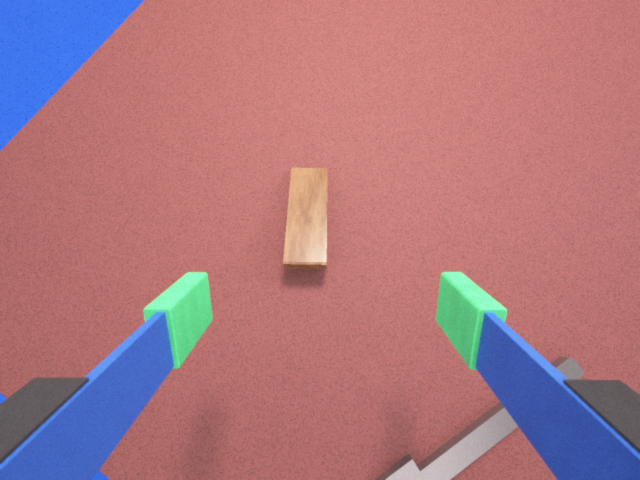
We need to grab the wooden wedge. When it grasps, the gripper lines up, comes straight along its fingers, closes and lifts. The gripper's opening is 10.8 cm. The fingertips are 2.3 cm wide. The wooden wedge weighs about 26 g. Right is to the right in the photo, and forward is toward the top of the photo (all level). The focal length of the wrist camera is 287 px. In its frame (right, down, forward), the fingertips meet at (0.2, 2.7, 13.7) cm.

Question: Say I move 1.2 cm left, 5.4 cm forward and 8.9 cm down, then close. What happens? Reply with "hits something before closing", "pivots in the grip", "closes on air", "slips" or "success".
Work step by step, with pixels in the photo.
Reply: Open fingertips: (243, 236) and (374, 236)
Their height above the table: 1.3 cm
Way in: clear.
The fingers overlap it by 1.8 cm from their tips.
Width at the pads: 3.2 cm
Once gripped, the pads press on it head-on.
Weight: about 26 g
Center of mass: (307, 227)
The pads can hold that.
Answer: success

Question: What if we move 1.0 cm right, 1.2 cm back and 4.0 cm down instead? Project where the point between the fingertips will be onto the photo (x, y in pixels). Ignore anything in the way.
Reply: (340, 321)

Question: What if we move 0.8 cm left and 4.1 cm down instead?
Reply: (310, 300)

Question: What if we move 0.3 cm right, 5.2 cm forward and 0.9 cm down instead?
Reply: (328, 201)

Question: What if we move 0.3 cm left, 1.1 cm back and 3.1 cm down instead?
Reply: (319, 319)

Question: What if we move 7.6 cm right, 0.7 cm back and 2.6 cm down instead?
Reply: (460, 313)

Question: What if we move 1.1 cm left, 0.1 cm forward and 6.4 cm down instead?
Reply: (307, 300)

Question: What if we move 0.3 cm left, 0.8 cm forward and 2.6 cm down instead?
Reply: (318, 284)

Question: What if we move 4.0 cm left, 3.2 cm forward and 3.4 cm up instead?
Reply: (220, 208)
